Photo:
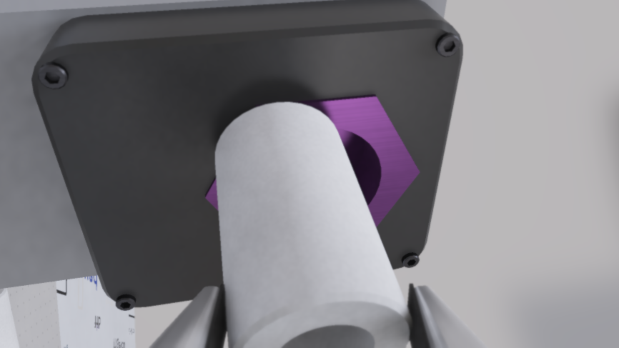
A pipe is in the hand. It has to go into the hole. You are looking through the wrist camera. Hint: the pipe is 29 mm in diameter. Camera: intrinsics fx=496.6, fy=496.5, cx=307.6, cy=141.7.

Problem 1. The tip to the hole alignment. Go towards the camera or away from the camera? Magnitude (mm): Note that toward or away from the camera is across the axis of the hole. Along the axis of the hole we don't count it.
away, 15 mm

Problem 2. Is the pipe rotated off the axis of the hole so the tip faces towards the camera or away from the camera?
towards

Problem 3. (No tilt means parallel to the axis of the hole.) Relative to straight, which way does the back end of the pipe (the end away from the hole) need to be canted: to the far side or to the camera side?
Camera side

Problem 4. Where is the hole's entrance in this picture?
[316, 184]

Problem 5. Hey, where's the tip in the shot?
[278, 155]

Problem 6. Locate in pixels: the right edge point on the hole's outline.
[380, 165]

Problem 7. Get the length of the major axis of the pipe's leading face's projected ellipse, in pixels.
126 px

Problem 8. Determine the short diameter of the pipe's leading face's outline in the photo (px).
96 px

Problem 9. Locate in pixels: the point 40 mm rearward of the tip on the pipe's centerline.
[313, 305]

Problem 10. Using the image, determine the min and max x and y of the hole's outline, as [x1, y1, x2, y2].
[248, 127, 381, 234]

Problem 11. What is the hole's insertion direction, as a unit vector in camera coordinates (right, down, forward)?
[-0.19, -0.56, 0.81]

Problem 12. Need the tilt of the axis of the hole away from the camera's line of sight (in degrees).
41°

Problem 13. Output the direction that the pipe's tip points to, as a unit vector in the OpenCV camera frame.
[-0.19, -0.61, 0.77]

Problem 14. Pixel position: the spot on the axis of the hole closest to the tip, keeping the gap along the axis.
[319, 193]

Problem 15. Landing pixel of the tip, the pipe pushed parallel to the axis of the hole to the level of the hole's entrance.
[276, 146]

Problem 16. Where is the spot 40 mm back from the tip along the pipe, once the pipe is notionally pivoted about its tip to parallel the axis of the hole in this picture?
[313, 295]

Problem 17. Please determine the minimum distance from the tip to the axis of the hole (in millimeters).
16 mm
